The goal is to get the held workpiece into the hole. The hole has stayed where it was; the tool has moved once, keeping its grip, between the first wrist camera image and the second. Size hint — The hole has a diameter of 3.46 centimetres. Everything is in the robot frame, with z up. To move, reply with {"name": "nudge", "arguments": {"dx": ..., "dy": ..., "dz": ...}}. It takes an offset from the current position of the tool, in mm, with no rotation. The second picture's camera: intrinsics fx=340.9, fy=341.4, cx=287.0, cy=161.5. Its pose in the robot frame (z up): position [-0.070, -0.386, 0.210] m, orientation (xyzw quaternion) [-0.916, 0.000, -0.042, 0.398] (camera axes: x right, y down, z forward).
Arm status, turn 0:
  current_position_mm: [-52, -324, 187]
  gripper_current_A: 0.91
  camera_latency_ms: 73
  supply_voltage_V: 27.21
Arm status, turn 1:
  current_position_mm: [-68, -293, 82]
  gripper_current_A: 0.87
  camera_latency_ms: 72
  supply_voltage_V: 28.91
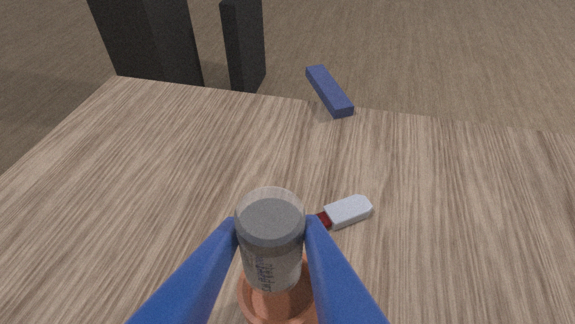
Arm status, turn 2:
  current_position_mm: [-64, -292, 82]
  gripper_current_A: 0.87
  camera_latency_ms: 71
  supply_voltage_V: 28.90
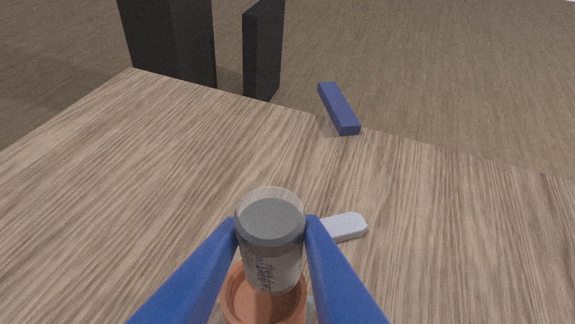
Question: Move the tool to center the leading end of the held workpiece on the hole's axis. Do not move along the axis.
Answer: {"name": "nudge", "arguments": {"dx": -5, "dy": -4, "dz": 0}}
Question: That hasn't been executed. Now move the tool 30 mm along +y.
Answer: {"name": "nudge", "arguments": {"dx": 0, "dy": 30, "dz": 0}}
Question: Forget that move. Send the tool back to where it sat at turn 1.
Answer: {"name": "nudge", "arguments": {"dx": -4, "dy": -1, "dz": 0}}
